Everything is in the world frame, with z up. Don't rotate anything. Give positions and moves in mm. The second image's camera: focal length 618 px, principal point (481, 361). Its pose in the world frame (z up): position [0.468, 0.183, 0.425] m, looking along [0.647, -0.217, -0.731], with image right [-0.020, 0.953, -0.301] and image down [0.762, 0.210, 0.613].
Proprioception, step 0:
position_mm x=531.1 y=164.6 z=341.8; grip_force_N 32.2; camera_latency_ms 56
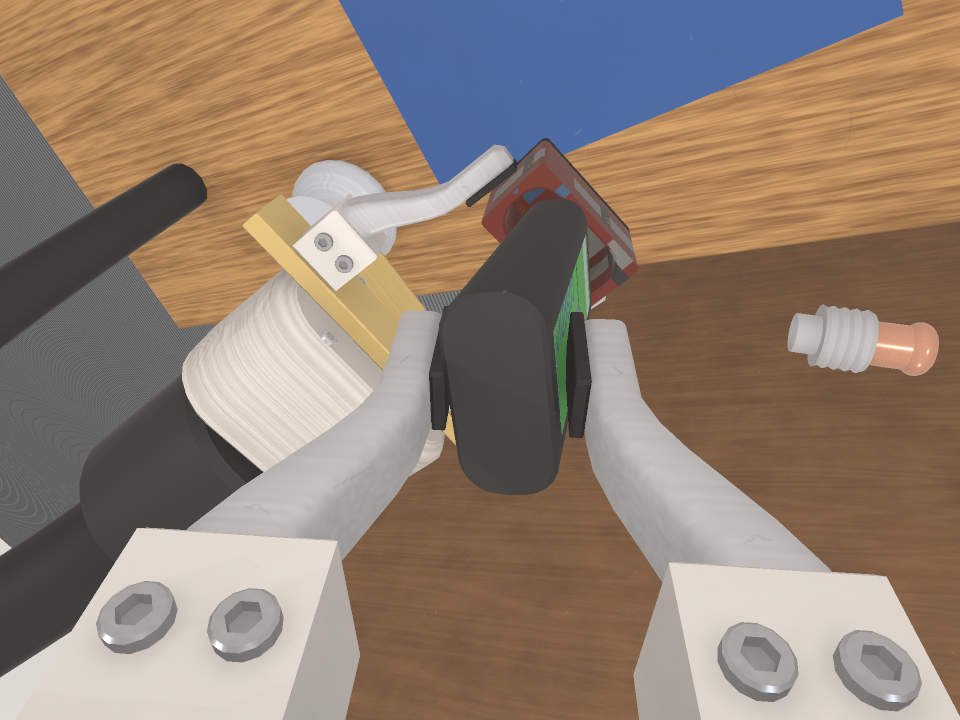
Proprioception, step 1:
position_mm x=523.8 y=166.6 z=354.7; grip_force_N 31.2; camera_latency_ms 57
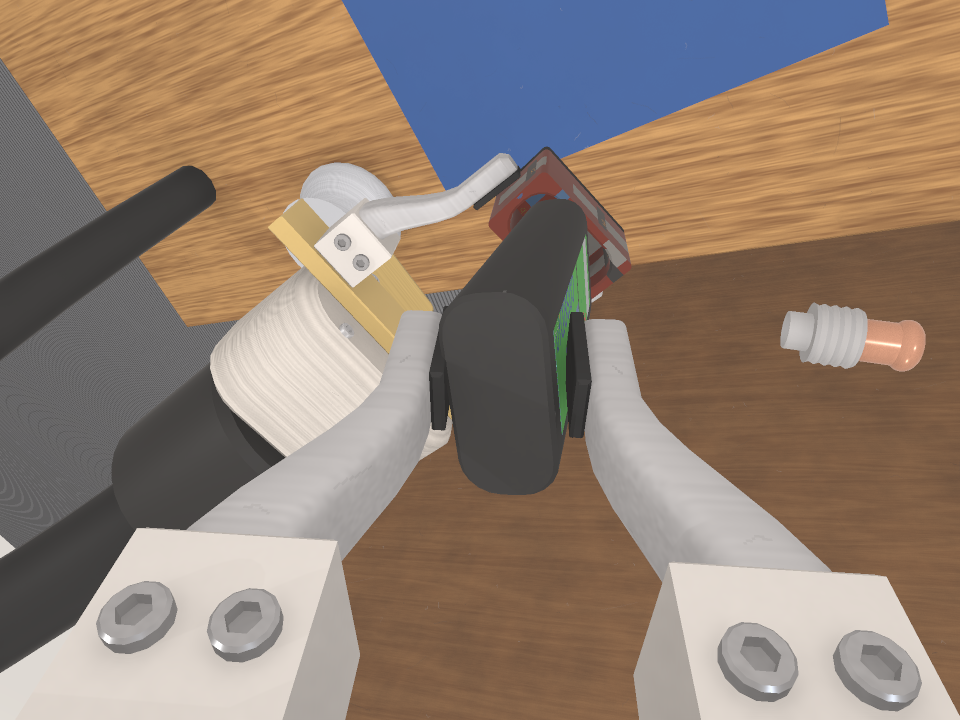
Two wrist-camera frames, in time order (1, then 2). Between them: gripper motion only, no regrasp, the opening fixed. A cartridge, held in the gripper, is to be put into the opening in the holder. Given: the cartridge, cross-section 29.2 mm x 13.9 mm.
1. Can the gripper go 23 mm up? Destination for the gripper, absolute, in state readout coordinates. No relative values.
x=523.8 y=166.6 z=377.7
